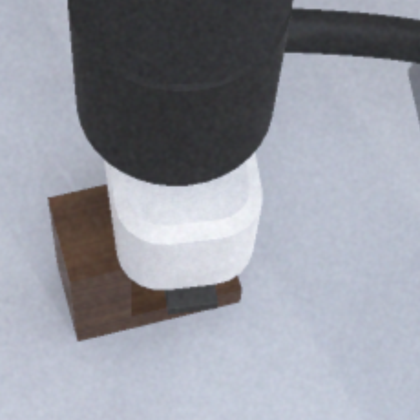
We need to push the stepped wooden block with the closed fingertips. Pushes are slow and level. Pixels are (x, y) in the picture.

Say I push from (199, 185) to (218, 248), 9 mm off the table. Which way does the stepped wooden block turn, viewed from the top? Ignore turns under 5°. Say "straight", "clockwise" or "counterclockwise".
clockwise
